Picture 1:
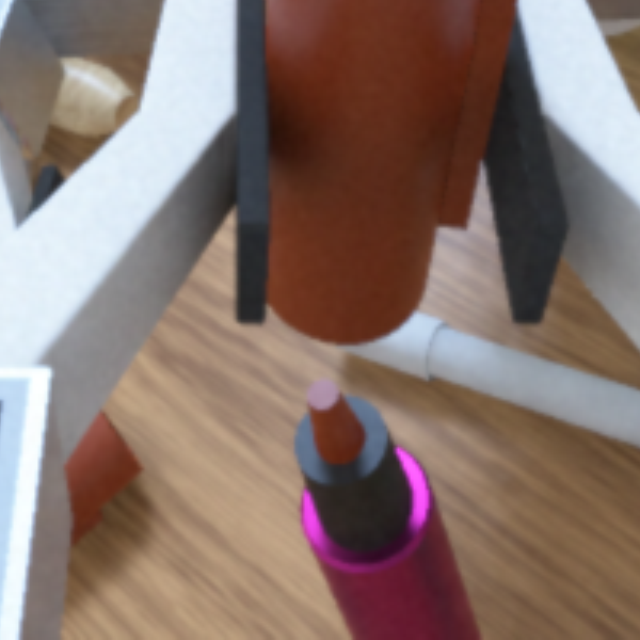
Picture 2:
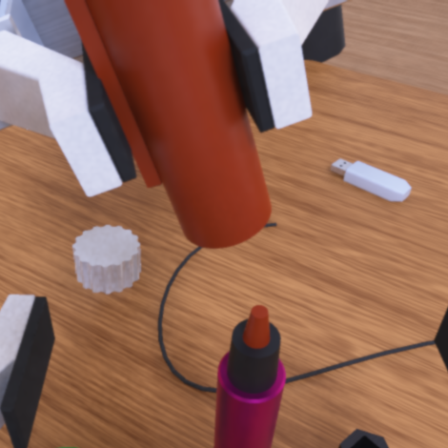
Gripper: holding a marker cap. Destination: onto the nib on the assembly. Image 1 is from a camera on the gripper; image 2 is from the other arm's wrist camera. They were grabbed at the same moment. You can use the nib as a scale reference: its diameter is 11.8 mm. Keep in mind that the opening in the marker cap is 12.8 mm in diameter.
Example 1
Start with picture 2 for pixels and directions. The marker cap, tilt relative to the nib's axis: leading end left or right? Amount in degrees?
Right, 17°
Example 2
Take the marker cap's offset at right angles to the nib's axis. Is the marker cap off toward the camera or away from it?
away
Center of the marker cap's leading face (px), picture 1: (341, 268)
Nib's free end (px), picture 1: (322, 394)
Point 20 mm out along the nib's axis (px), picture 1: (277, 280)
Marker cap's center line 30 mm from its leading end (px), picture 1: (366, 55)
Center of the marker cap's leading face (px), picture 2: (226, 217)
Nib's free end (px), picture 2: (259, 311)
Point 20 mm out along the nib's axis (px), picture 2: (268, 241)
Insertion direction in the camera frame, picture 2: [-0.01, 0.70, 0.71]
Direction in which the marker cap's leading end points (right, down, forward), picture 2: [0.28, 0.69, 0.66]
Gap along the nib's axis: 24 mm
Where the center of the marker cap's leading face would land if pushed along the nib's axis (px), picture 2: (221, 305)
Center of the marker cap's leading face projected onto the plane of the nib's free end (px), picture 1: (390, 411)
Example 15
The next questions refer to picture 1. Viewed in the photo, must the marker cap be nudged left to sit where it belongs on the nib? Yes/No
Yes
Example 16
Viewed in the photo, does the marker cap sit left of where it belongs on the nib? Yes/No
No
